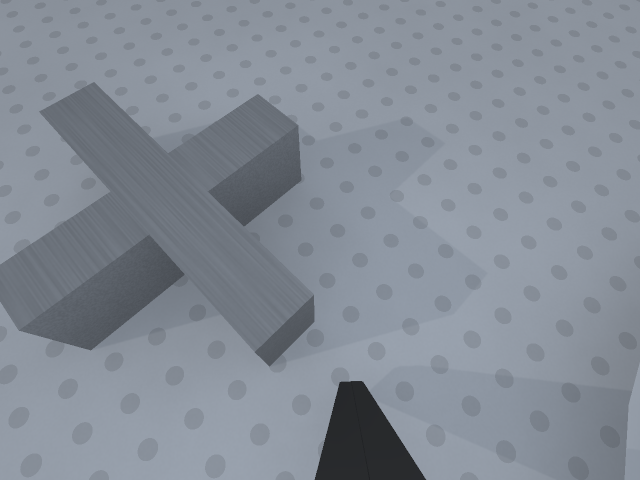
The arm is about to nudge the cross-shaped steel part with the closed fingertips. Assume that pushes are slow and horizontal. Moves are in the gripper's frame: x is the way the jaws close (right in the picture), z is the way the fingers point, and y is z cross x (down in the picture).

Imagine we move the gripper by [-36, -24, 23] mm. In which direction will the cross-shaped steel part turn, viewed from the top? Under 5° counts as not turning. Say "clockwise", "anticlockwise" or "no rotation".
no rotation
